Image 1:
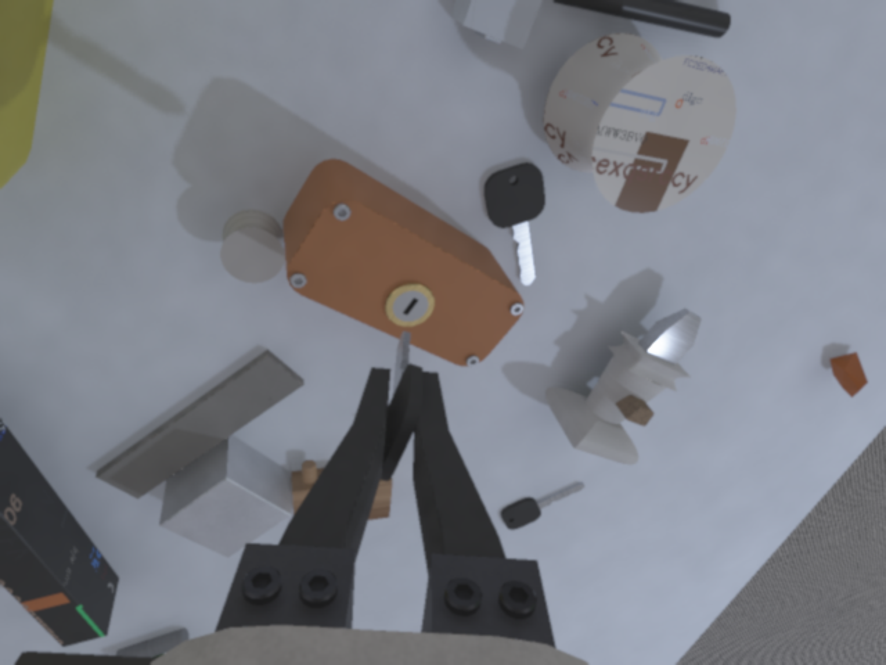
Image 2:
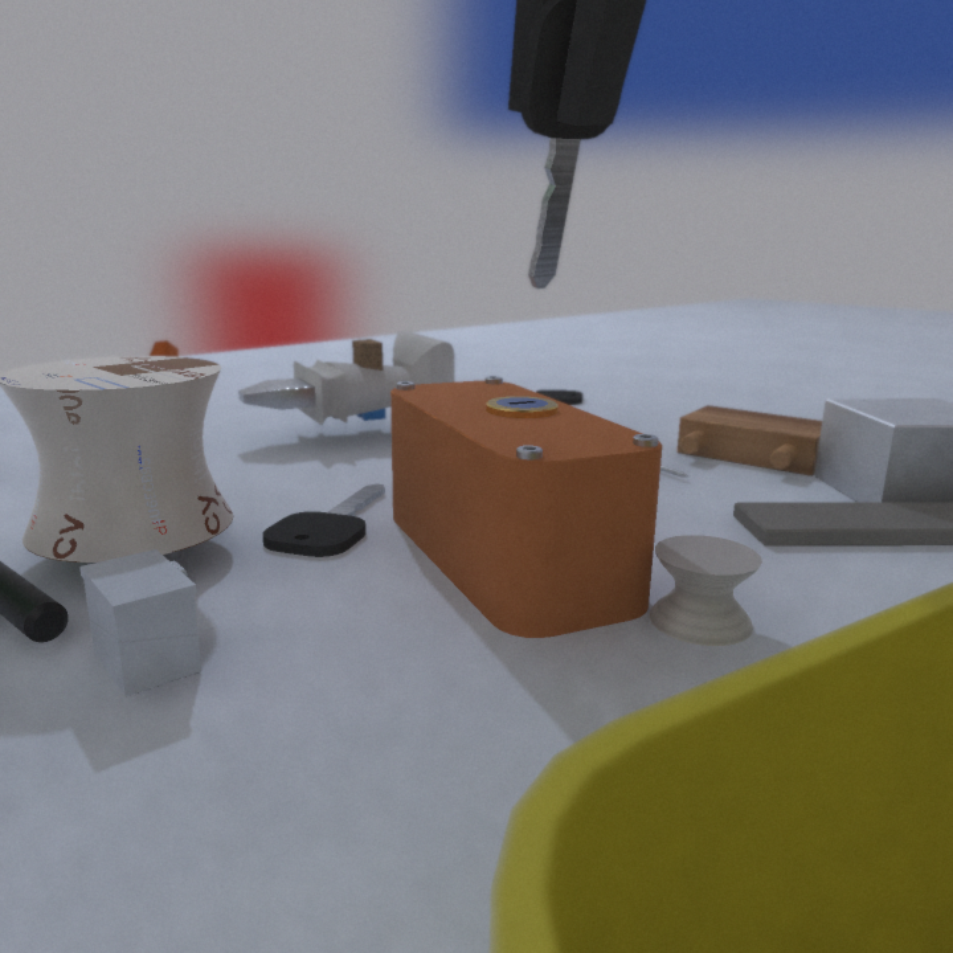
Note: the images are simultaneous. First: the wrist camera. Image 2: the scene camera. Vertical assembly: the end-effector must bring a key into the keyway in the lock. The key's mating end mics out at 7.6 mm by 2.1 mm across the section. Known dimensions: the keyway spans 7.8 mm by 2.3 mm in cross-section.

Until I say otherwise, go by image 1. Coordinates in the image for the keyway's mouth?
(410, 306)
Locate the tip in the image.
(404, 335)
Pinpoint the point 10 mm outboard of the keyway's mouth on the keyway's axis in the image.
(416, 321)
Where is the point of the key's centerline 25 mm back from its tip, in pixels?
(401, 376)
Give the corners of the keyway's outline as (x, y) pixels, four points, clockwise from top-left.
(414, 297), (419, 299), (407, 315), (402, 313)
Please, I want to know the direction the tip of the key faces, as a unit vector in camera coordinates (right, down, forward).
[-0.01, -0.47, 0.88]
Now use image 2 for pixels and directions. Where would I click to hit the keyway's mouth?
(522, 402)
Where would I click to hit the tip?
(538, 287)
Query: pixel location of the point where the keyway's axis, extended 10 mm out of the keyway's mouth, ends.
(523, 364)
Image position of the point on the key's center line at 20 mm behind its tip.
(553, 200)
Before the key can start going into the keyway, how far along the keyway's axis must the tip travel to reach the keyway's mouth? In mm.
30.3 mm
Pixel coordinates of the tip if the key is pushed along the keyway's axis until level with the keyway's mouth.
(533, 413)
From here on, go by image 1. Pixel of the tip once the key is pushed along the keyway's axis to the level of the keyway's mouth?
(387, 287)
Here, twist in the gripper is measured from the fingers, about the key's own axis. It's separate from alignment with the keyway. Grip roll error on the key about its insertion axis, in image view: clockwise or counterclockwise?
clockwise
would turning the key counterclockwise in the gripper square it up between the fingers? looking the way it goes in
yes
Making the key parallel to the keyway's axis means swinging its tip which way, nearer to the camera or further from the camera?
Nearer
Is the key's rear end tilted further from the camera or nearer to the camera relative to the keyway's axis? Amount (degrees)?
12° nearer
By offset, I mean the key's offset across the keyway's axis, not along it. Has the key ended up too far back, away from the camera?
No
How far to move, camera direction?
11.3 mm away from the camera.
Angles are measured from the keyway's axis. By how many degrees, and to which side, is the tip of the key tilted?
10° to the right
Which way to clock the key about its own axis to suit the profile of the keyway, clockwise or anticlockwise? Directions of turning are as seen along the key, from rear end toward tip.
Clockwise
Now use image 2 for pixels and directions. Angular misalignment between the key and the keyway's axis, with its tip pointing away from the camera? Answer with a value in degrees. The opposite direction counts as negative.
14
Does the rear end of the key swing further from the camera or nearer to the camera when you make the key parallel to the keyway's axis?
Further
